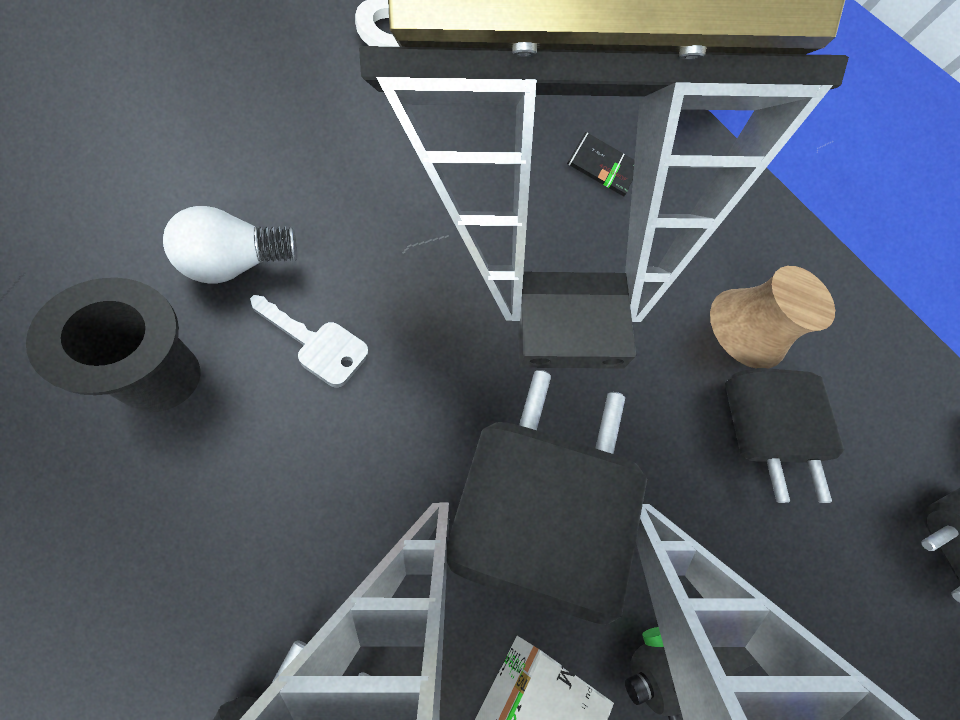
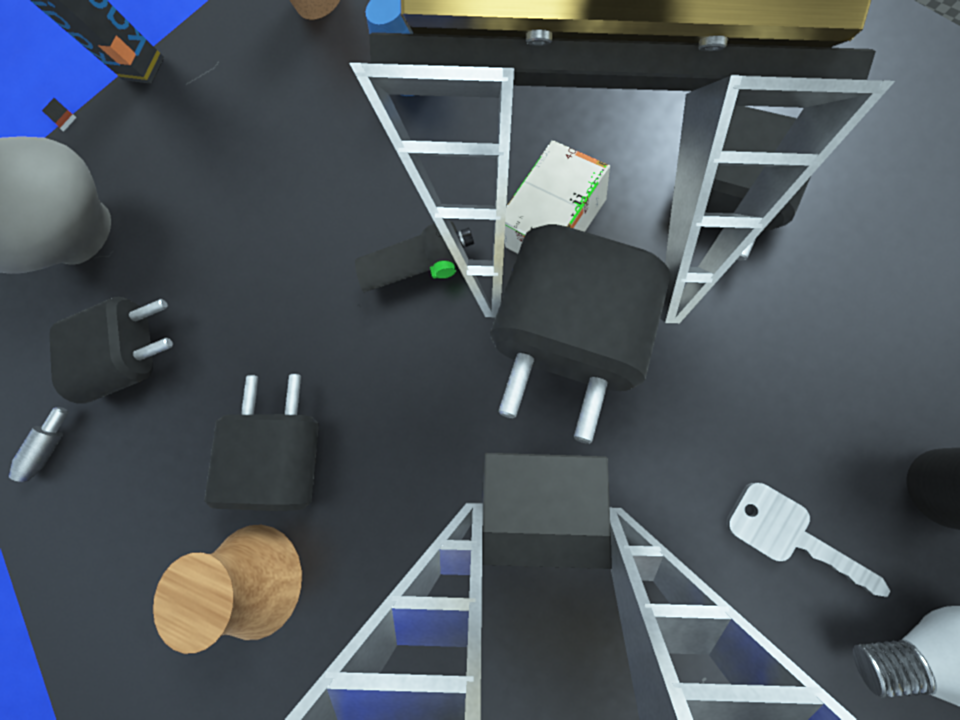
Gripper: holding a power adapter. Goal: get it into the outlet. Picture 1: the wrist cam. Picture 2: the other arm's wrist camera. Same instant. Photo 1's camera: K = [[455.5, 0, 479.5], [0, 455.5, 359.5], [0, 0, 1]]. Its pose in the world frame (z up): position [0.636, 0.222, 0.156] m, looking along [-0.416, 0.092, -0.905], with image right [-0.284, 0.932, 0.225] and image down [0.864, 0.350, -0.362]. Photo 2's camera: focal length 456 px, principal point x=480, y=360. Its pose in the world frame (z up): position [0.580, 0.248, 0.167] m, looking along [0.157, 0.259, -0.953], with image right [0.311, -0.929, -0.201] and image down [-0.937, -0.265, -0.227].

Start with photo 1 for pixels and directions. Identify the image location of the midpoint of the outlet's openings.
x=576, y=362
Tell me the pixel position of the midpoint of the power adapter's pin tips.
x=579, y=383
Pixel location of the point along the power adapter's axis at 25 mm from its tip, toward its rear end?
x=555, y=481
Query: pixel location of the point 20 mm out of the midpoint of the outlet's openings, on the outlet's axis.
x=581, y=439
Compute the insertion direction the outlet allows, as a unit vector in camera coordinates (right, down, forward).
[0.00, -0.94, 0.34]
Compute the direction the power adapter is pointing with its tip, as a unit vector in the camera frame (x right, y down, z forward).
[0.30, -0.90, 0.31]
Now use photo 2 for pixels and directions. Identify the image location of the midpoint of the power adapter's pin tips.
x=544, y=428
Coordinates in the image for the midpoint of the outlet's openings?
x=543, y=455
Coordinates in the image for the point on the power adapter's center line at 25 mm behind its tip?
x=571, y=335
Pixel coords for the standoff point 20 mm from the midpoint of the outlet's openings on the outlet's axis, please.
x=542, y=374
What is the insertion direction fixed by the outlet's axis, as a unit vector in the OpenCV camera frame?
[-0.03, 0.97, -0.25]
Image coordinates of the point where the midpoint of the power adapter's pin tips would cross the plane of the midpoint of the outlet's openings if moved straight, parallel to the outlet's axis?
x=544, y=455
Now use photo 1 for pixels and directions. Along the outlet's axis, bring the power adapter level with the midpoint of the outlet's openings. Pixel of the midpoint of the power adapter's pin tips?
x=578, y=359
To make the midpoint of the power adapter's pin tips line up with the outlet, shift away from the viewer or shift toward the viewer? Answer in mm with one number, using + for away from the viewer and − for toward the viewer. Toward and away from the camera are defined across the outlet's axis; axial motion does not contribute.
+1.9
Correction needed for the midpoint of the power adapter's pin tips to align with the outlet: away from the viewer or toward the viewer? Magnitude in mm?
1.9 mm away
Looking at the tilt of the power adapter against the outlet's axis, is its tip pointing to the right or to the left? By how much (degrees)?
16.8 degrees right
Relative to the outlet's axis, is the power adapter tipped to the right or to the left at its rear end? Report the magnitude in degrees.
16.8 degrees left
